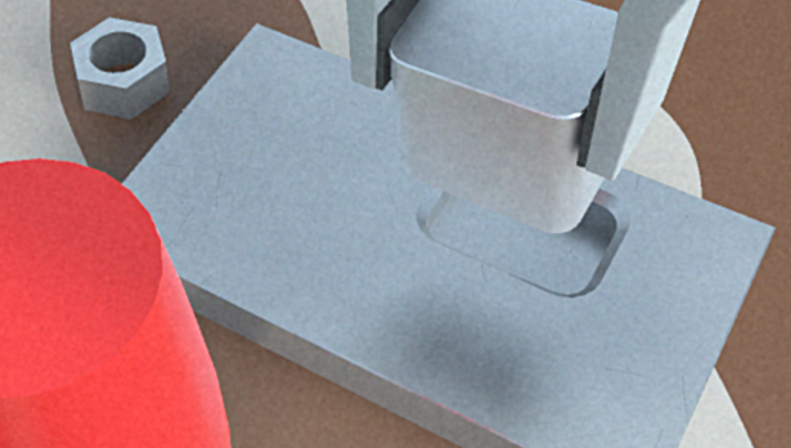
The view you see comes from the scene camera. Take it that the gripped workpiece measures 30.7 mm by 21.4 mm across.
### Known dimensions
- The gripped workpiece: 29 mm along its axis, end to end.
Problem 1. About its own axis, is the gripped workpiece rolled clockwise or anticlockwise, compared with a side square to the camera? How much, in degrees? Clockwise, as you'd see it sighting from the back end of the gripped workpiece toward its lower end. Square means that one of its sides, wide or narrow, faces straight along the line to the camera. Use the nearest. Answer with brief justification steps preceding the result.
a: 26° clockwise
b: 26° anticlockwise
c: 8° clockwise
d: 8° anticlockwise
Across its lower end, its midline runs from (423, 125) to (597, 190)
Square to the camera, that would run from (412, 157) to (606, 156)
So it's rolled about 26° clockwise
Answer: a
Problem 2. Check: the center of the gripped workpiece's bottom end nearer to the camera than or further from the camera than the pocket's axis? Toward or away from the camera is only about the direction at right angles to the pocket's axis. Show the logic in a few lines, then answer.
Lower end at (507, 157), pocket at (522, 216)
Gap along the axis ≈ 32.8 mm
Pushed straight in, it lands at (485, 271)
Its miss has a component of 61.1 px nearer to the camera
Scale that way ≈ 4.3 px/mm
Offset = 61.1 / 4.3 = 14.2 mm
Answer: Nearer
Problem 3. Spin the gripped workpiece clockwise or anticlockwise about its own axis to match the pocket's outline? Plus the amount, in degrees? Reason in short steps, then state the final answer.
Across its lower end, its midline runs from (423, 125) to (597, 190)
Matched to the pocket, that would run from (422, 127) to (598, 189)
So it's rolled about 1° clockwise
Answer: Anticlockwise, 1°
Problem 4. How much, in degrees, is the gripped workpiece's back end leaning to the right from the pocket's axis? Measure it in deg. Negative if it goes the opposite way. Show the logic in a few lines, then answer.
Lower end at (507, 157)
20 mm back along its center line: (507, 78)
If it were straight, that would be at (523, 71)
The difference has a component of 14.1 px to the left
At about 6.81 px/mm, that's 14.1 / 6.81 = 2.1 mm
Its back end leans asin(2.1 / 20) = 6° that way, so its lower end points to the right
Answer: -6
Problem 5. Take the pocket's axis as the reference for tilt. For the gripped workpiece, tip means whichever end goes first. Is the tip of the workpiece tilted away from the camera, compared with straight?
Yes
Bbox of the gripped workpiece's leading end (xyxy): [392, 80, 625, 242]
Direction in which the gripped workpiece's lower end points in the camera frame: [0.19, 0.57, 0.80]
